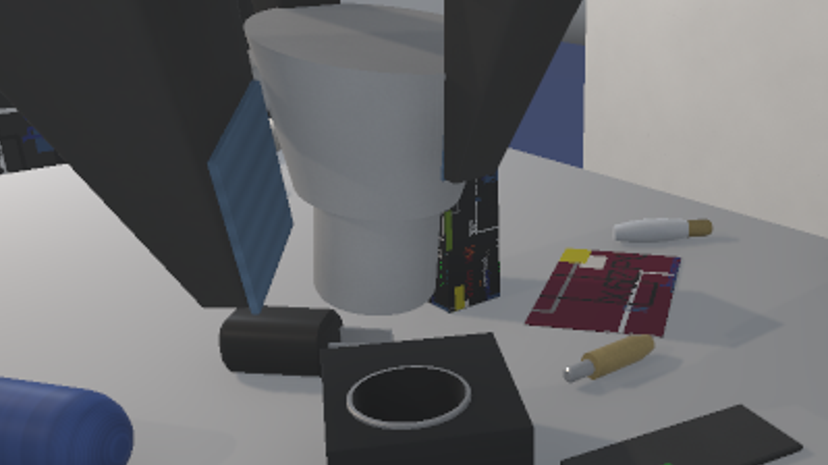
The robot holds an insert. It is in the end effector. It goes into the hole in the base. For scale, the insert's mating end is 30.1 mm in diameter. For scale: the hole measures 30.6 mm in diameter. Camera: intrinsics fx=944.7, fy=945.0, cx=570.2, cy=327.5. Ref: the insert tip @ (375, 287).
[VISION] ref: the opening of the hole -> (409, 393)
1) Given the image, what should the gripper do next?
Tilt the insert's top 6° left and 6° away from the camera, pivoting on its tip. Shift the insert 7 mm right and 1 mm away from the camera. Then push it straight in.
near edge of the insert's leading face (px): (375, 315)
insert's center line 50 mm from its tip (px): (381, 92)
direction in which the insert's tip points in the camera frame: [-0.13, 0.86, 0.50]
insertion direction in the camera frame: [-0.02, 0.90, 0.43]
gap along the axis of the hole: 32 mm
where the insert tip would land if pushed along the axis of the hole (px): (383, 398)
